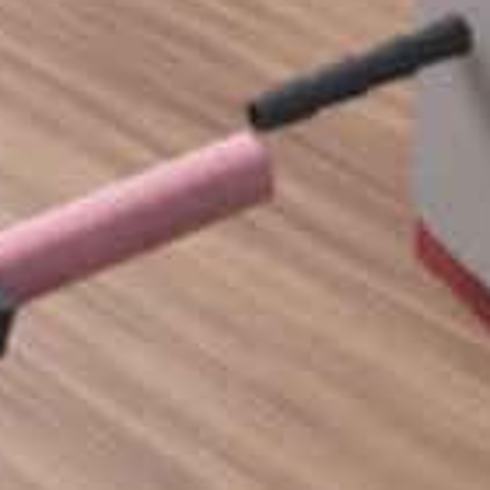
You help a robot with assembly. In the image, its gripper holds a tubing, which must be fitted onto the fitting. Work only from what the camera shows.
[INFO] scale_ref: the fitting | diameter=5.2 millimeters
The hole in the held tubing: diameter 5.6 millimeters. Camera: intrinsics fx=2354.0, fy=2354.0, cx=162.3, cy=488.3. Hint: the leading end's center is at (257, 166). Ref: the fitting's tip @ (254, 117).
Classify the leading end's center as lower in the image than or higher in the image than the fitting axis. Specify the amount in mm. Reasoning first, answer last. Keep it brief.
Leading end at (257, 166), fitting at (254, 117)
Gap along the axis ≈ 1.3 mm
Pushed straight on, it lands at (266, 162)
Its miss has a component of 46.7 px down in the image
Scale that way ≈ 8.83 px/mm
Offset = 46.7 / 8.83 = 5.3 mm
Final answer: lower, 5.3 mm
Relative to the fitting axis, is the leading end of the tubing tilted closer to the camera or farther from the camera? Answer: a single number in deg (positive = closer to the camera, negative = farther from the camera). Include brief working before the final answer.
If it were straight, the tubing would be seen about 67° from end-on
It's seen about 67° from end-on
Its rear end leans 67 - 67 = 0°
Final answer: 0
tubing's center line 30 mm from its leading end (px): (26, 263)
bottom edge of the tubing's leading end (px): (270, 200)
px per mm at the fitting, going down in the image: 8.9
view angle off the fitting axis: 66°
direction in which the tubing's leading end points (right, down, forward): [0.86, -0.40, 0.31]
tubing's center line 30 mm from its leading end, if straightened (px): (25, 263)
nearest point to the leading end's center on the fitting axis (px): (244, 121)
